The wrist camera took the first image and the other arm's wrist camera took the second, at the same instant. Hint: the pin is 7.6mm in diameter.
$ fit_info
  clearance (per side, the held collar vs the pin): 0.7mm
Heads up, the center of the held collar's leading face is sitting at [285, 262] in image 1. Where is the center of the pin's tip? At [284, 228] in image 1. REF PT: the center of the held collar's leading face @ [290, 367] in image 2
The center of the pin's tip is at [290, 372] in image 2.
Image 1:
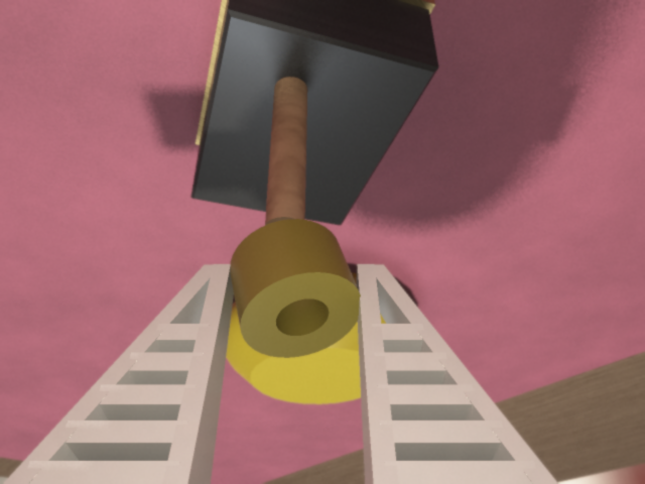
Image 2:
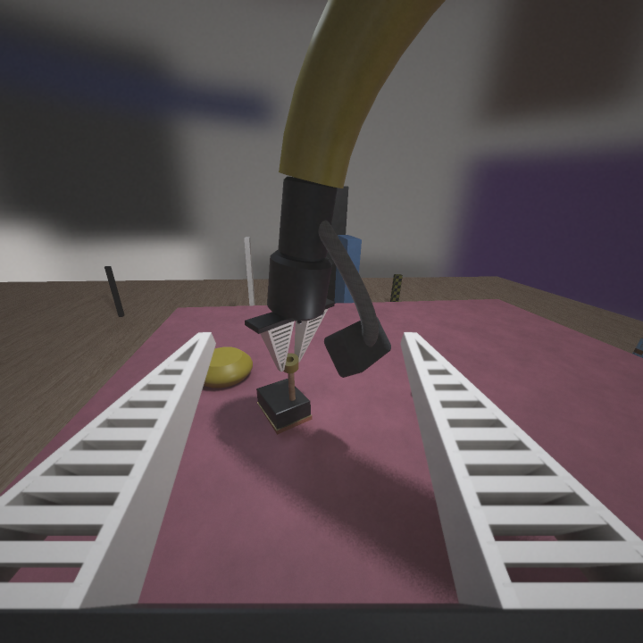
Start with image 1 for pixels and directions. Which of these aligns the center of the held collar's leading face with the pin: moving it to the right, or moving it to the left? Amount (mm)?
0 mm

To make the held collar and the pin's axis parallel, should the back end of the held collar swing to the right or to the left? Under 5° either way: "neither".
left

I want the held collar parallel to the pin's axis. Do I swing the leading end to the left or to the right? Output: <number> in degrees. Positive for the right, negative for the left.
+13

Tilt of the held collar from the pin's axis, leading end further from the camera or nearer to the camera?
further

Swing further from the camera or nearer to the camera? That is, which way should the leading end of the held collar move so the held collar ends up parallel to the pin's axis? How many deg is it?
17° nearer

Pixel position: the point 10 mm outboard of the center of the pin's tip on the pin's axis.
[282, 274]

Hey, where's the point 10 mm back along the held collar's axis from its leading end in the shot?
[297, 301]

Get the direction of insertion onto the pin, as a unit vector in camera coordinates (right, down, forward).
[0.00, -0.84, 0.54]

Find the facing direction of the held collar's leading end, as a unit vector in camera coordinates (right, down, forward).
[-0.25, -0.64, 0.72]

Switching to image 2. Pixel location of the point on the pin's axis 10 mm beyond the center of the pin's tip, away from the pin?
[290, 365]

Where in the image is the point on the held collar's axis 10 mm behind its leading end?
[290, 361]

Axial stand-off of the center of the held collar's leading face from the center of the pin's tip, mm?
8 mm

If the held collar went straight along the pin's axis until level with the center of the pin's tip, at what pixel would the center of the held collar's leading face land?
[290, 372]

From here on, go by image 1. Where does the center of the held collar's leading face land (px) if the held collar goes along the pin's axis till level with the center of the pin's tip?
[287, 227]
